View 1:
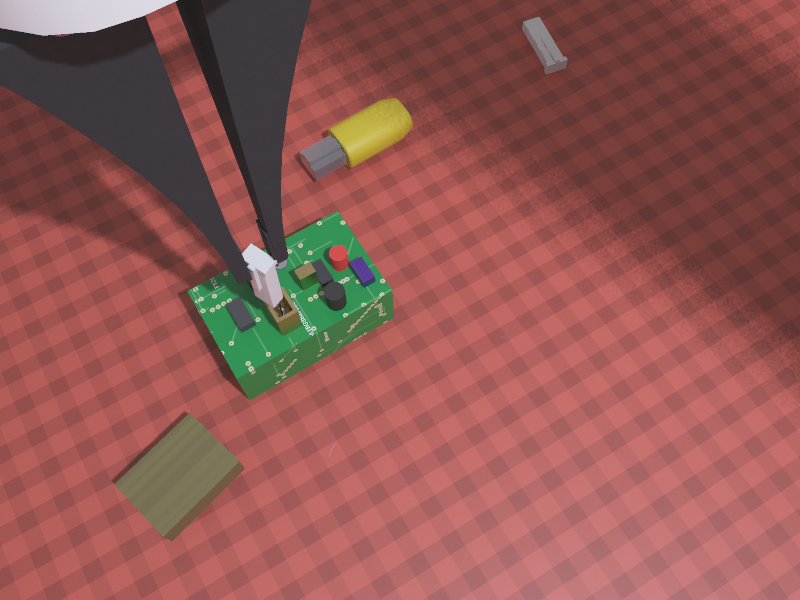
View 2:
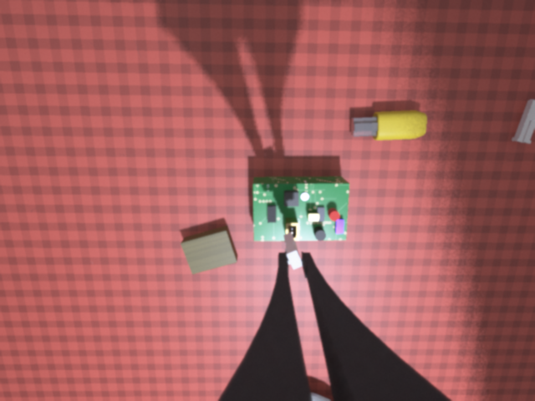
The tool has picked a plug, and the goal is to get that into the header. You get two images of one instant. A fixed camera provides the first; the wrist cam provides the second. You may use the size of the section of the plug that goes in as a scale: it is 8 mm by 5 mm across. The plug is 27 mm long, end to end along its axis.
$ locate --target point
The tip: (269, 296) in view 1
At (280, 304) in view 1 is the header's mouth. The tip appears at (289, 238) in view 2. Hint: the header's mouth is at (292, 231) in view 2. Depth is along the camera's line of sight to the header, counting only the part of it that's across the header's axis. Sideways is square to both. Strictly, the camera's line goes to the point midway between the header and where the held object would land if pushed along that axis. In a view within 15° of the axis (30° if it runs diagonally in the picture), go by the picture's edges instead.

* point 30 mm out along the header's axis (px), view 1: (264, 263)
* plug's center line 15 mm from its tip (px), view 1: (263, 276)
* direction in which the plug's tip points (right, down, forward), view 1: [-0.03, 0.40, 0.92]
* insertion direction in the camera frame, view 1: [0.02, 0.42, 0.91]
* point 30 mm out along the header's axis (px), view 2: (296, 250)
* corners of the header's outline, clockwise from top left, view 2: (288, 225), (296, 225), (296, 238), (288, 238)
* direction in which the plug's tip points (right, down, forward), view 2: [-0.05, -0.31, 0.95]
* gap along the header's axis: 1.0 cm
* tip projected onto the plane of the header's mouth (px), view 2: (288, 232)
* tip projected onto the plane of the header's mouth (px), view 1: (274, 309)

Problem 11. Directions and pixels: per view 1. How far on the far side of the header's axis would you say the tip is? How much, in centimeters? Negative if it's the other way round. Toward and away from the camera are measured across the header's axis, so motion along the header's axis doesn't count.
-0.1

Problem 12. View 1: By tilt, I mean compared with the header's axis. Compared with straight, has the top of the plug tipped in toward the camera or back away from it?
It has tipped 2 degrees in toward the camera.

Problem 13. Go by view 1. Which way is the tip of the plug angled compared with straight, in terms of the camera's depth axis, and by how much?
Away from the camera, 2°

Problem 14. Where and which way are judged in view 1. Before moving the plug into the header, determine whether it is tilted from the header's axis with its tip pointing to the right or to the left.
left

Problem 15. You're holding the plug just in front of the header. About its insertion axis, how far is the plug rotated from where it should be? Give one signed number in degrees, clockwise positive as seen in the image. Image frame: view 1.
-24°

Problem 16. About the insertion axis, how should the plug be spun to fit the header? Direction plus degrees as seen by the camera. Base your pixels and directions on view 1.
CW 24°

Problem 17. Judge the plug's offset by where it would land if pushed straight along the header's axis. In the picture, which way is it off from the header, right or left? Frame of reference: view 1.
left

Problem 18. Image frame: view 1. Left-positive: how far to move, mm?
-2 mm

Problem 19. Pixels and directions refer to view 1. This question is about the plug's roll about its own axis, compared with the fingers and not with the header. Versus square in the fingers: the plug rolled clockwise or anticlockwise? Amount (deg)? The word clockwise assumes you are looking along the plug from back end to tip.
24° anticlockwise

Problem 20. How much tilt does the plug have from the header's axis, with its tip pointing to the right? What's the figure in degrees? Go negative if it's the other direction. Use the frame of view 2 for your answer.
-1
